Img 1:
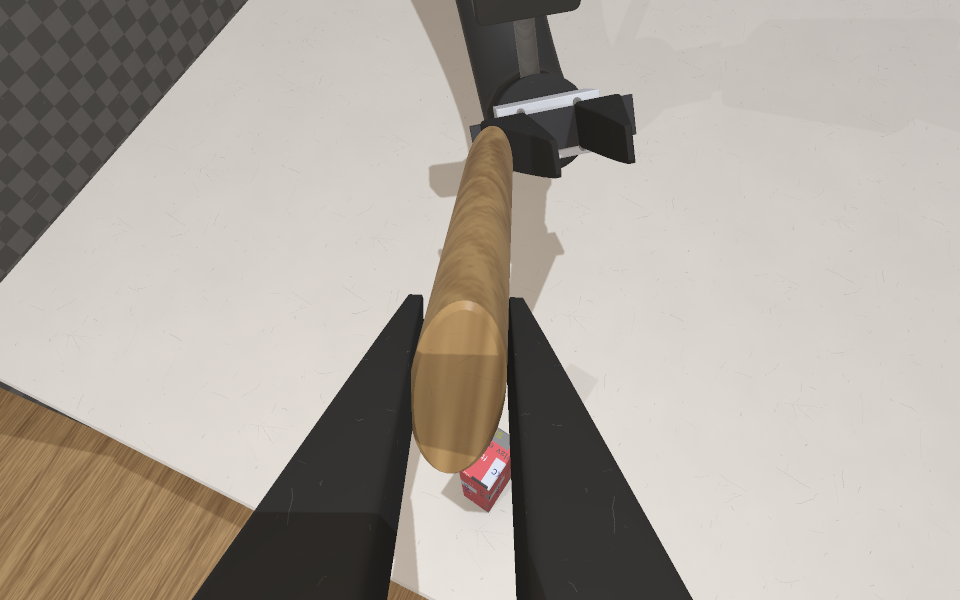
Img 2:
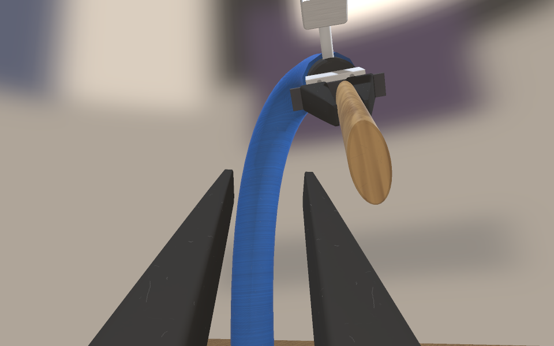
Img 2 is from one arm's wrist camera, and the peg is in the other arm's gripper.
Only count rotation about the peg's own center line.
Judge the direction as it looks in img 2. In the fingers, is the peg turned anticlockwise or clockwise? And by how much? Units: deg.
anticlockwise, 5°

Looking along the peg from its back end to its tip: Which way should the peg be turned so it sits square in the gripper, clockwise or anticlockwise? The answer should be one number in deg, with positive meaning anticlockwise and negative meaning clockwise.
5
